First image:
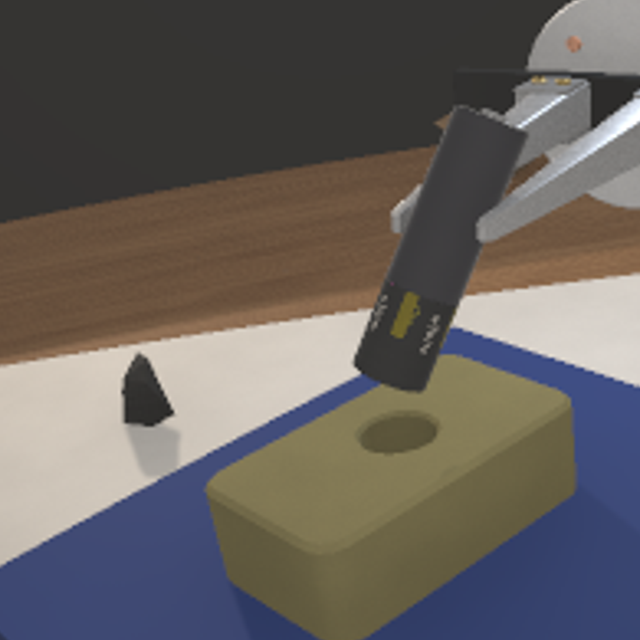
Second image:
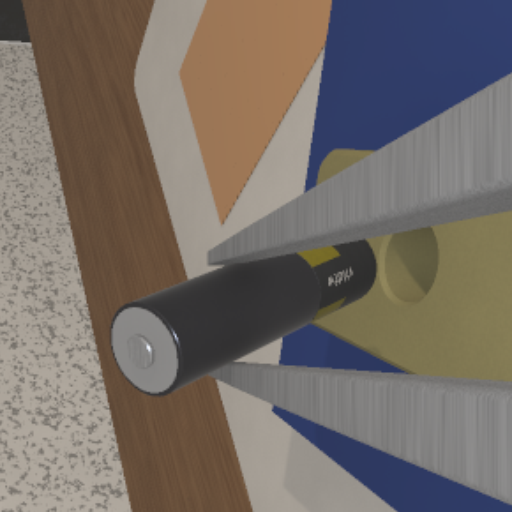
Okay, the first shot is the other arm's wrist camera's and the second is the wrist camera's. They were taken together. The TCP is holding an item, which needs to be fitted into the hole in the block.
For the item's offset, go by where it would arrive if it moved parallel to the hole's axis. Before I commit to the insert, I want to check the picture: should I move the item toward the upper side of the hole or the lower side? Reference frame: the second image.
Move it toward the upper side in the picture.
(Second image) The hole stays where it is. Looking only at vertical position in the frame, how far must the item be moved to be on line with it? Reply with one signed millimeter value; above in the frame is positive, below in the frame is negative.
+1 mm
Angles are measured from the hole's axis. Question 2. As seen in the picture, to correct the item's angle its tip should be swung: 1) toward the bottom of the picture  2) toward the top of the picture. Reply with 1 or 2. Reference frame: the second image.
1
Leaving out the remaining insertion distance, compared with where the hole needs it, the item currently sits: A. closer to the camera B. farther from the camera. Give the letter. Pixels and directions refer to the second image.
B
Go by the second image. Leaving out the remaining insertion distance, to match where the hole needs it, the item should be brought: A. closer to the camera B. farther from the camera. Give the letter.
A
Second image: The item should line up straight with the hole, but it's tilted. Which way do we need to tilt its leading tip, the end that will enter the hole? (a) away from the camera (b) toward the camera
b
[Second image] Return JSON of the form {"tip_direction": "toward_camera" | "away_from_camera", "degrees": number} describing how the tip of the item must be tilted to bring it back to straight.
{"tip_direction": "toward_camera", "degrees": 27}
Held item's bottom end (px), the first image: [388, 377]
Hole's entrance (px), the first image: [397, 431]
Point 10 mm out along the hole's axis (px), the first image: [392, 395]
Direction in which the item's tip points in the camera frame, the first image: [-0.39, 0.90, 0.22]
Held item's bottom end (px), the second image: [339, 264]
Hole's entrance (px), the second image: [406, 261]
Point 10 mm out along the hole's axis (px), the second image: [367, 260]
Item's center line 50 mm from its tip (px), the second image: [197, 326]
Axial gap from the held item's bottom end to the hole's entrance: 16 mm
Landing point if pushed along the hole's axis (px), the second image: [401, 265]
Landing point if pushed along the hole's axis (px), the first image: [396, 435]
